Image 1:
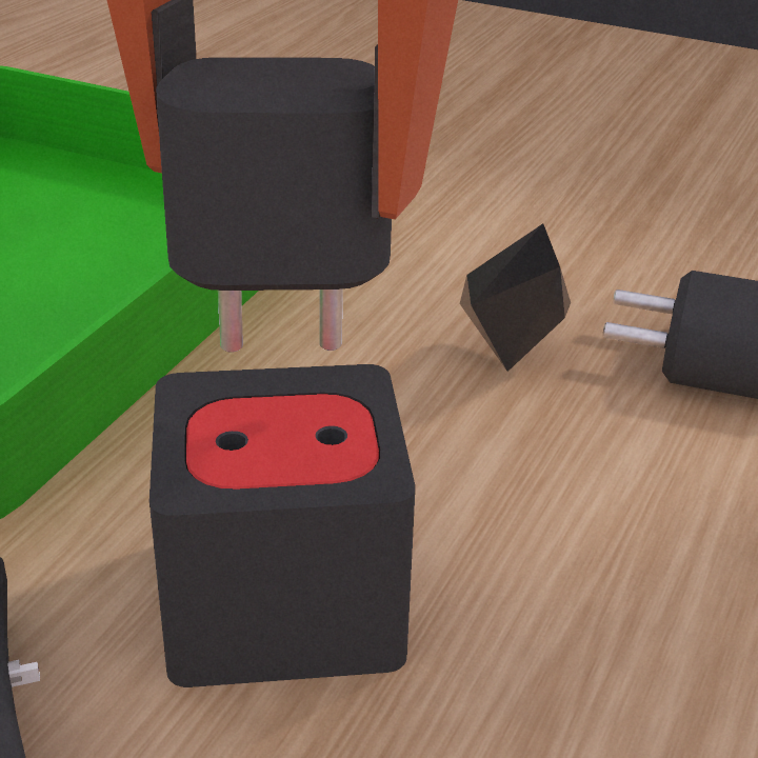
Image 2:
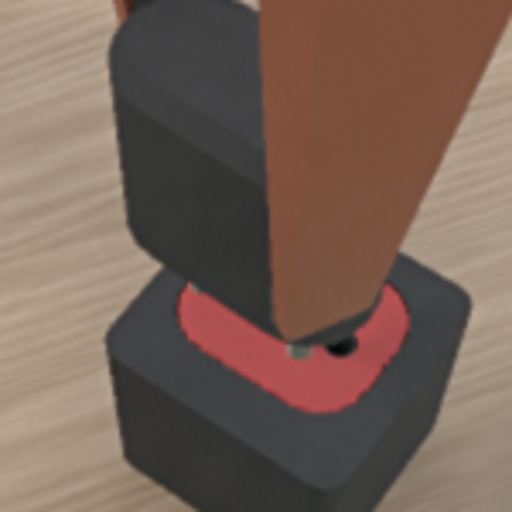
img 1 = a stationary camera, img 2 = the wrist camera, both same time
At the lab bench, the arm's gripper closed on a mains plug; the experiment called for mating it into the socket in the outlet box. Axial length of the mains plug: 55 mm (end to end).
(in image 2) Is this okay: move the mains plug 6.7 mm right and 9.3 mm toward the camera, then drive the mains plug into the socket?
No. That move goes the wrong way. Turn the mains plug 2.5° counterclockwise, as seen from its rear end. Move the mains plug 6.7 mm right and 9.3 mm away from the camera. Then slide it straight in.

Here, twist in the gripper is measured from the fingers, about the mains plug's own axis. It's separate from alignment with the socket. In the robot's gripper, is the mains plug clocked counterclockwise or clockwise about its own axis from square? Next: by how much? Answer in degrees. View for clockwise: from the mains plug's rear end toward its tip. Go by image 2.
counterclockwise, 26.0°
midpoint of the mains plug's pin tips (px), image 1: [281, 346]
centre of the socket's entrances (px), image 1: [281, 437]
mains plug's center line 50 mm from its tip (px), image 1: [277, 99]
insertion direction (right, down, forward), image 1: [-0.02, 0.83, 0.55]
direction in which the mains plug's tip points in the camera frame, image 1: [-0.03, 0.83, 0.55]
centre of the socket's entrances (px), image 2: [292, 313]
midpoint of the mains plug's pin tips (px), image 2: [251, 317]
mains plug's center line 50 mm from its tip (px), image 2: [257, 105]
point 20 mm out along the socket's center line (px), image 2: [298, 246]
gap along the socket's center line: 13.4 mm
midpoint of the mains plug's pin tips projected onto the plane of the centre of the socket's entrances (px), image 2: [249, 359]
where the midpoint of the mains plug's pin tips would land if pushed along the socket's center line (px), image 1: [282, 403]
